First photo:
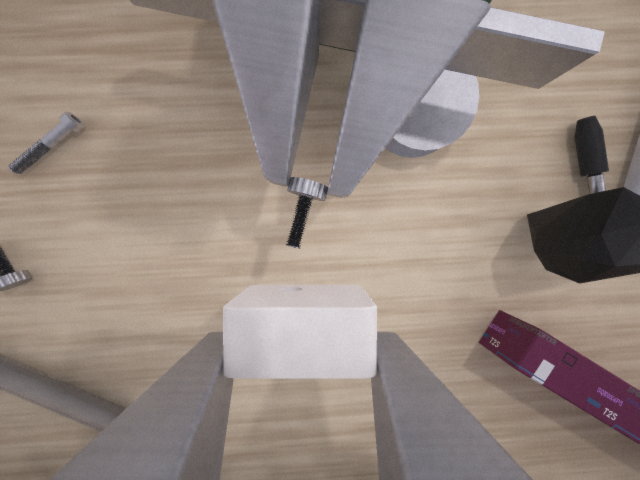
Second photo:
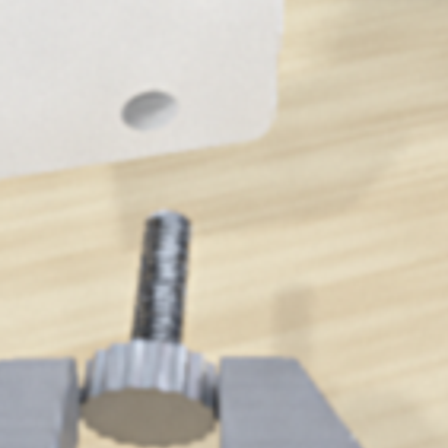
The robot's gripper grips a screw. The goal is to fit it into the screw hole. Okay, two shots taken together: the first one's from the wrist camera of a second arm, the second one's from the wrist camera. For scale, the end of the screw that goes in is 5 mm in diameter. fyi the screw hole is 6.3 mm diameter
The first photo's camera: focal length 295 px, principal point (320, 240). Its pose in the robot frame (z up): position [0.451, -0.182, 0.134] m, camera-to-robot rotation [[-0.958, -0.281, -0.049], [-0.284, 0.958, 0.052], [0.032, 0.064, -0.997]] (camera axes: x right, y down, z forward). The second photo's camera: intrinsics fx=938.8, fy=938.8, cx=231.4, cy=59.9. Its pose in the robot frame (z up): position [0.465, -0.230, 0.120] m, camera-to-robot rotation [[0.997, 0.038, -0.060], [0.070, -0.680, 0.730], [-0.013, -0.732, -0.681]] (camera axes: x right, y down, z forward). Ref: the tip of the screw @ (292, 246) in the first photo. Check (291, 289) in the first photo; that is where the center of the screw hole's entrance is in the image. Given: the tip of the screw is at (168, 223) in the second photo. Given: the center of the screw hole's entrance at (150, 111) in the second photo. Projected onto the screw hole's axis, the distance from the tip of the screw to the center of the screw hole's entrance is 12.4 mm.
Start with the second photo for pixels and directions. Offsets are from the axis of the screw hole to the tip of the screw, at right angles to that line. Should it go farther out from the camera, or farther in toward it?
Farther in toward the camera, 3.3 mm.

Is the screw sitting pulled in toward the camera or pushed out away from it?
Pushed out away from the camera, 3.3 mm.

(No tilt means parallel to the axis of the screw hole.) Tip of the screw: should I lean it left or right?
Left.

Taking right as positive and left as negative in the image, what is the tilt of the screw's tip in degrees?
15°
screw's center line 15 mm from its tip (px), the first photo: (305, 199)
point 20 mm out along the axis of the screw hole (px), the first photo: (291, 221)
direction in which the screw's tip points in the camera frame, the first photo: [-0.25, 0.97, 0.03]
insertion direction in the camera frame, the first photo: [0.00, 1.00, 0.03]
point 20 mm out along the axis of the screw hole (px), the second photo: (183, 268)
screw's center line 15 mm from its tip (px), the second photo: (154, 362)
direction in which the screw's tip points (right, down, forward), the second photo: [0.04, -0.70, 0.71]
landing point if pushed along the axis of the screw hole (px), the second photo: (149, 132)
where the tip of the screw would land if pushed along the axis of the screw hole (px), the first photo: (293, 286)

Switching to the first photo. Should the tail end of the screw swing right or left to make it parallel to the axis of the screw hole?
left

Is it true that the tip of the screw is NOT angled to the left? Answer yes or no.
no
